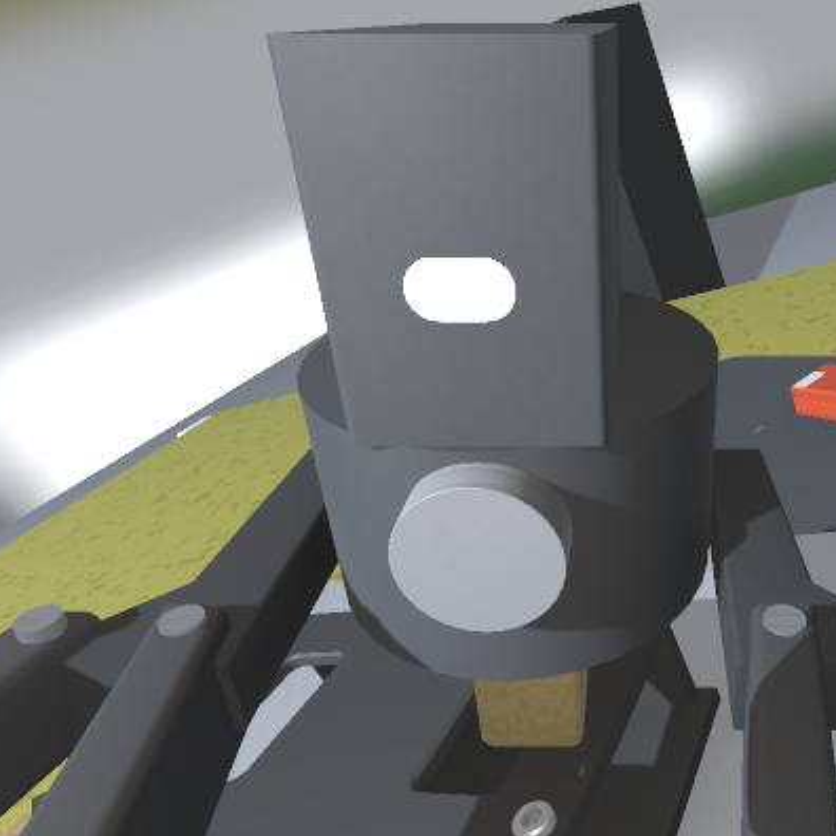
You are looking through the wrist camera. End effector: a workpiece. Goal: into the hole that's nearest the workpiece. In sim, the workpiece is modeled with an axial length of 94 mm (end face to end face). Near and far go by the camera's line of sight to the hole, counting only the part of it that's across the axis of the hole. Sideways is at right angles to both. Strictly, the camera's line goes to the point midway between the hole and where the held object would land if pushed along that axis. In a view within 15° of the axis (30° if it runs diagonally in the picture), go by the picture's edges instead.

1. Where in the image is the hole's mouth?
(498, 710)

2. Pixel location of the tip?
(542, 675)

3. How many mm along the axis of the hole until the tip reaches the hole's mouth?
7 mm

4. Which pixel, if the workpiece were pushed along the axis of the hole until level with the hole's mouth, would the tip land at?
(559, 706)

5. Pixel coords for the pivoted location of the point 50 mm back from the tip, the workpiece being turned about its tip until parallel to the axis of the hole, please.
(406, 413)

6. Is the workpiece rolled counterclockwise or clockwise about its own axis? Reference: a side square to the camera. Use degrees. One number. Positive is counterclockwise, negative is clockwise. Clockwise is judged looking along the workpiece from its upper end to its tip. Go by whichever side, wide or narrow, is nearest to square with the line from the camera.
-9

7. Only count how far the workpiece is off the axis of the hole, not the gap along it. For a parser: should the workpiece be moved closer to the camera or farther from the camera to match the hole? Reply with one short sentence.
It should be moved farther from the camera.

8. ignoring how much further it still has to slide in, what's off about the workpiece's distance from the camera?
it's too close

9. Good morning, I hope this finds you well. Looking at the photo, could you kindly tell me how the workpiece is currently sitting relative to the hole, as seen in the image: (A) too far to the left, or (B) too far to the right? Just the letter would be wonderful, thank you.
B

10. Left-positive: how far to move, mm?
9 mm

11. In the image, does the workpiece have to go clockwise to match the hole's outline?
Yes.

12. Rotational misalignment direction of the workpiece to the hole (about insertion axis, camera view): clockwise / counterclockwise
counterclockwise

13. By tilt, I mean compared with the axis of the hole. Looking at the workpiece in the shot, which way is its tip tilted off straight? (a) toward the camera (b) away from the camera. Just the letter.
b

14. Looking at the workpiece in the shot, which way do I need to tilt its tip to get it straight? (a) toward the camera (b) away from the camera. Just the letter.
a

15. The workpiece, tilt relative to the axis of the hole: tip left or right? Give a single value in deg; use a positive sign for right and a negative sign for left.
-16

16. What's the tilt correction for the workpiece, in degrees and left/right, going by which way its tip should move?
16° right
